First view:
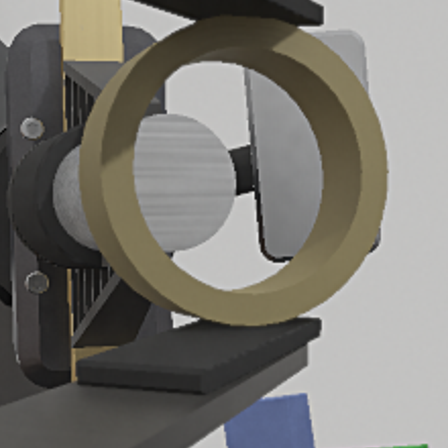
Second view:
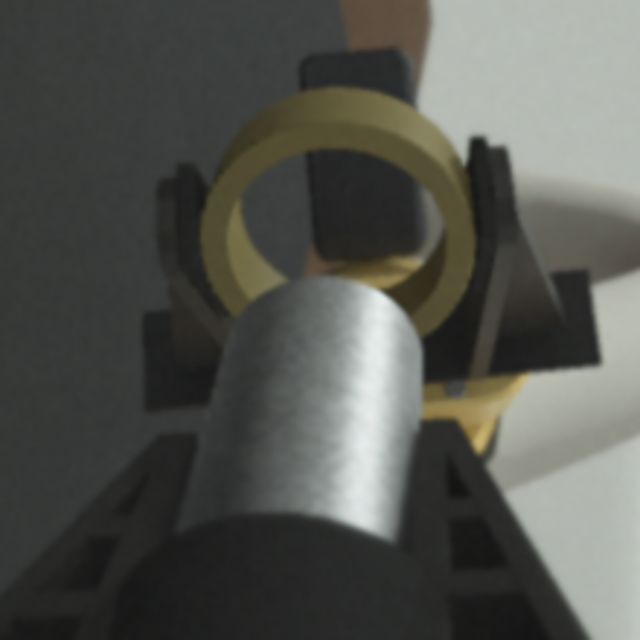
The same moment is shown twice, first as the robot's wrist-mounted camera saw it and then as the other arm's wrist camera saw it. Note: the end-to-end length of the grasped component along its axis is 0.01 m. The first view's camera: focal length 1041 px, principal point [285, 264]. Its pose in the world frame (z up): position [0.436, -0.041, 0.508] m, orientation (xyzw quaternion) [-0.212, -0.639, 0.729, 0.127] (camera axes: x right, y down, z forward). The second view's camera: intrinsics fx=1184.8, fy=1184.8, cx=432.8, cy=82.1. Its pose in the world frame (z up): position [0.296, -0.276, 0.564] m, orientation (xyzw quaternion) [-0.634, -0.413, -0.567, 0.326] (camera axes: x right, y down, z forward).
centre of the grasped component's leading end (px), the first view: [220, 176]
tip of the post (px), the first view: [171, 182]
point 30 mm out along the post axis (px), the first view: [248, 167]
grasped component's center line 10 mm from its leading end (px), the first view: [251, 170]
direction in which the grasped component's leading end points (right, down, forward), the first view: [-0.41, -0.01, 0.91]
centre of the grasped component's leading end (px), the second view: [337, 246]
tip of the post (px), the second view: [324, 361]
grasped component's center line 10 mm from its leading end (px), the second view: [342, 208]
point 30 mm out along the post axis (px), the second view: [343, 219]
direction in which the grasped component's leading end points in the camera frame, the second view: [0.00, 0.39, -0.92]
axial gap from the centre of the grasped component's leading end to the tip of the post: 28.4 mm
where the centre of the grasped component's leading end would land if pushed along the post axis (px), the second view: [317, 386]
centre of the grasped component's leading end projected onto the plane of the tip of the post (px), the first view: [151, 189]
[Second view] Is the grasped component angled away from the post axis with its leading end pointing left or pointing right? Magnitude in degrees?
0°
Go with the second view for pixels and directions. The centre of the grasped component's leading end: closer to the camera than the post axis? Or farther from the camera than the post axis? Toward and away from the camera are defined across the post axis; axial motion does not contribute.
farther
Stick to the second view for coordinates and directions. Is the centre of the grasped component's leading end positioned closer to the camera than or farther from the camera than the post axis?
farther
